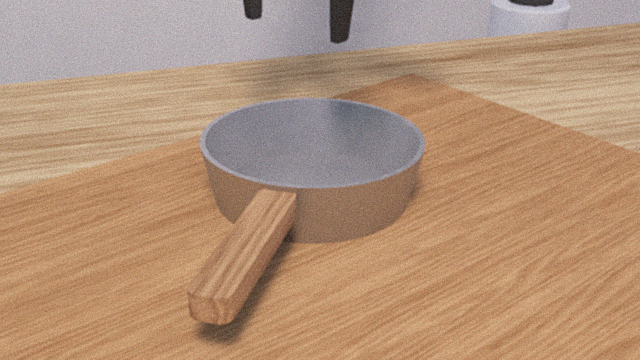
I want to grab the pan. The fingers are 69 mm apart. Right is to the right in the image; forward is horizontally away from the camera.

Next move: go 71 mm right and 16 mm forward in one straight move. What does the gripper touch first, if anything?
Nothing
